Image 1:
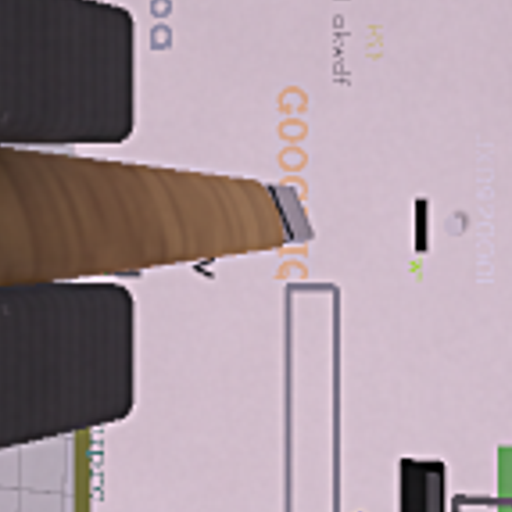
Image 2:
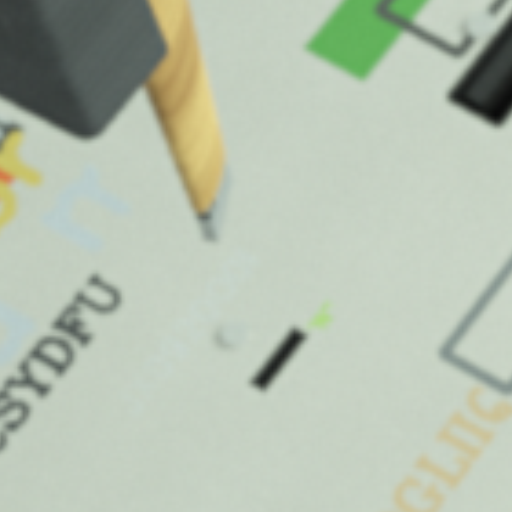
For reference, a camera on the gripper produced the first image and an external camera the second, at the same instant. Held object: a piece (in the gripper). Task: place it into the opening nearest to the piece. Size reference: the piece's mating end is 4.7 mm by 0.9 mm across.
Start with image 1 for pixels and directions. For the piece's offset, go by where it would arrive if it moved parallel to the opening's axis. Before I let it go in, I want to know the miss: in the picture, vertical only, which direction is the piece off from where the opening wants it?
Up
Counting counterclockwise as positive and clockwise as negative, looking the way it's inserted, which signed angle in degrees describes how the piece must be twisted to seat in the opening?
-26°
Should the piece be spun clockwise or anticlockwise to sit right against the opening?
clockwise
